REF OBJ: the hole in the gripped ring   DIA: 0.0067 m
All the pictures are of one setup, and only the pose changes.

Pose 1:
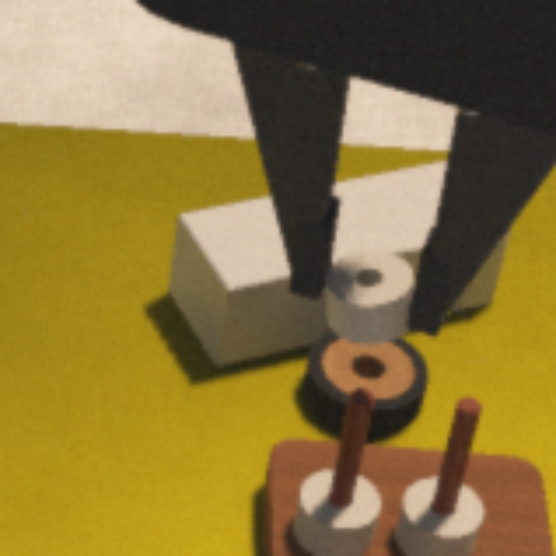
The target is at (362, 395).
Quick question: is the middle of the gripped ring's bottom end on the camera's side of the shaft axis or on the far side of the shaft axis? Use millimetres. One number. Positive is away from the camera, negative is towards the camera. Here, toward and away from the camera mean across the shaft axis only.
3
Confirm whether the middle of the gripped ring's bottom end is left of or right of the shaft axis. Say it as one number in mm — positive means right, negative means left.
-2

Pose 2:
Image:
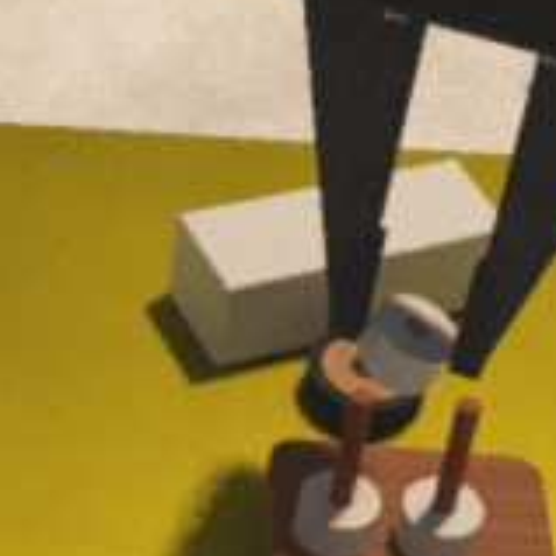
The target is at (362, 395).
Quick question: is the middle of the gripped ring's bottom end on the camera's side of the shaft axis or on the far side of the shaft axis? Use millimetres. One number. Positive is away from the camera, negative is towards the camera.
-6
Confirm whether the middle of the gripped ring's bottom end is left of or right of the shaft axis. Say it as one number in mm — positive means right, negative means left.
6

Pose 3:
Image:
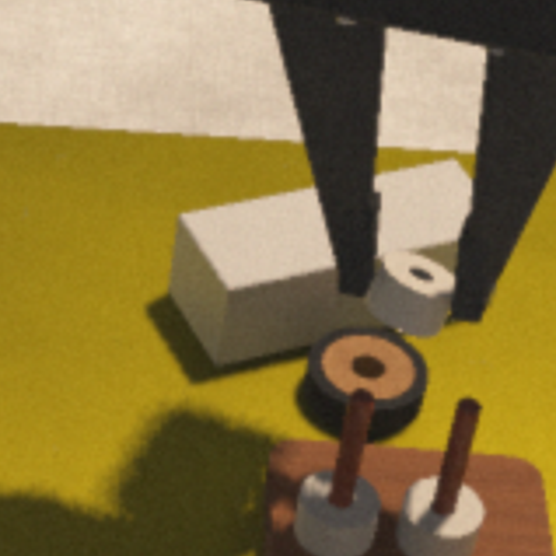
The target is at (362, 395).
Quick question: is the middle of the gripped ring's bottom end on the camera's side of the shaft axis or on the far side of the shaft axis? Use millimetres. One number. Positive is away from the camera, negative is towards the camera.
29
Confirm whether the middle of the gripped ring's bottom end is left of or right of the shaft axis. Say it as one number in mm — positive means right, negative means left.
5

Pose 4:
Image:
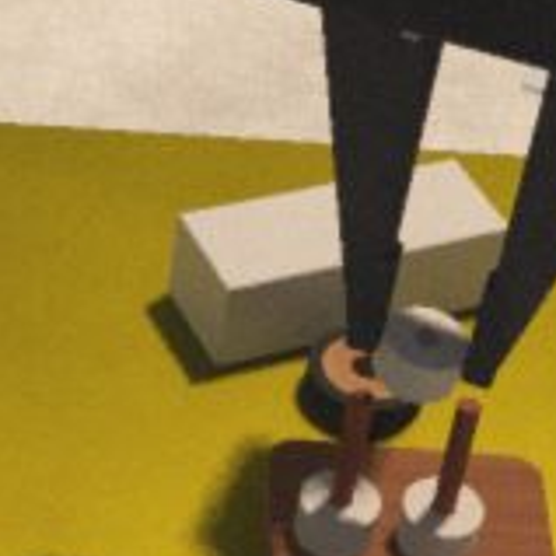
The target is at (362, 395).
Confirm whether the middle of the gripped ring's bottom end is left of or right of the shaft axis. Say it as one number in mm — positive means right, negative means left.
11

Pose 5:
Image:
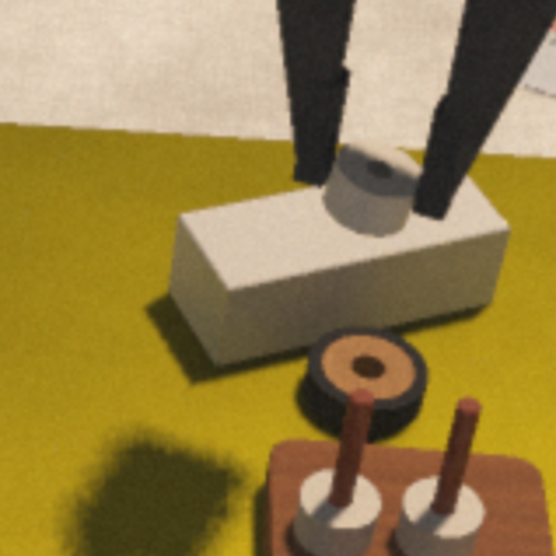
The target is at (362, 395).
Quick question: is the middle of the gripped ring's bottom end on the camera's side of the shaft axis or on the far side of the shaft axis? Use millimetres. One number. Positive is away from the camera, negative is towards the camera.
9
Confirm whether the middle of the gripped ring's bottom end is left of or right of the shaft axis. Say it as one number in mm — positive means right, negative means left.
-9

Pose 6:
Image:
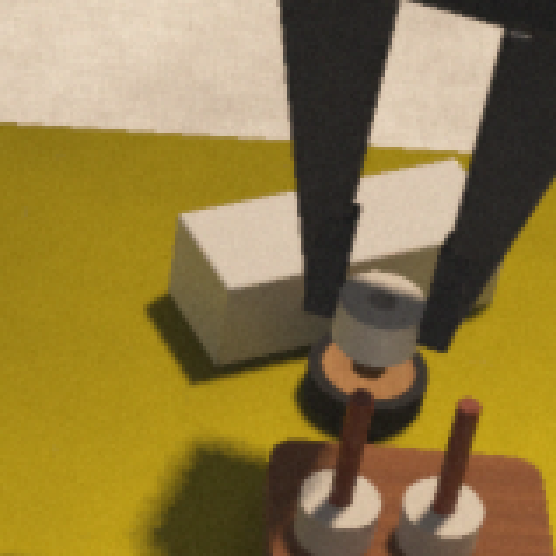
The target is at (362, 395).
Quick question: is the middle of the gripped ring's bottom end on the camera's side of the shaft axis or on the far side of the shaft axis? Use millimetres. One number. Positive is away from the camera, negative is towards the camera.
0
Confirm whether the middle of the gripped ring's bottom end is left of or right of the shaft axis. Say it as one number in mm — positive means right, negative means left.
0

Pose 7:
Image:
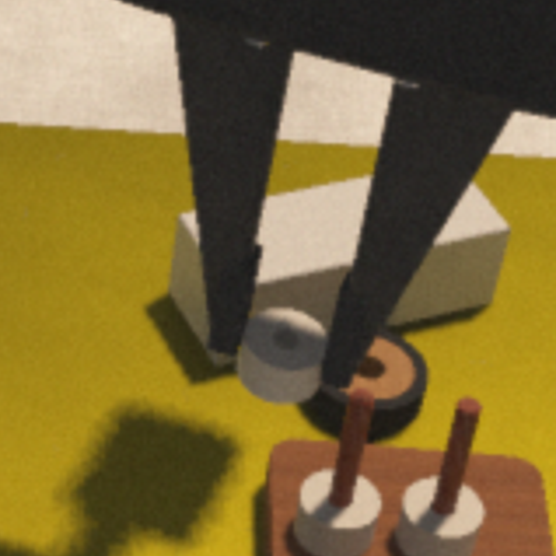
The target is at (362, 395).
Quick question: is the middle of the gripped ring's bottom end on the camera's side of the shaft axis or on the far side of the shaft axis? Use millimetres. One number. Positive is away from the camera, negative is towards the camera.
1
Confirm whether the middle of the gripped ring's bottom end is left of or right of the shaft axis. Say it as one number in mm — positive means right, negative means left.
-21

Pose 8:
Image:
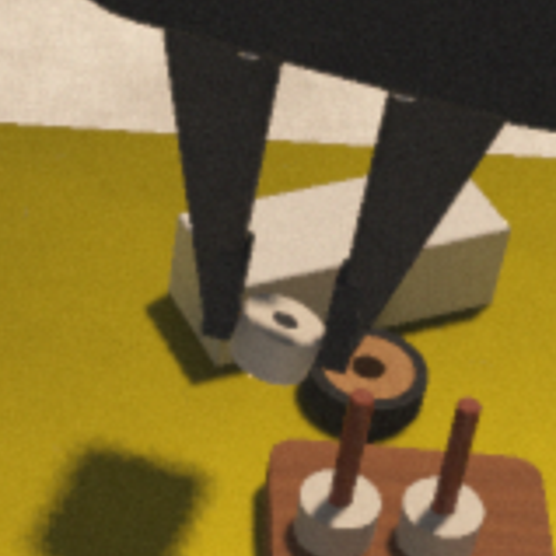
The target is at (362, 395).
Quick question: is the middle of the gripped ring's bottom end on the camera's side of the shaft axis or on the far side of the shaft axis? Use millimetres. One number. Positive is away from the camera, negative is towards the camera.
3
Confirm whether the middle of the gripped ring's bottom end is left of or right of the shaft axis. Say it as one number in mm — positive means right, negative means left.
-24
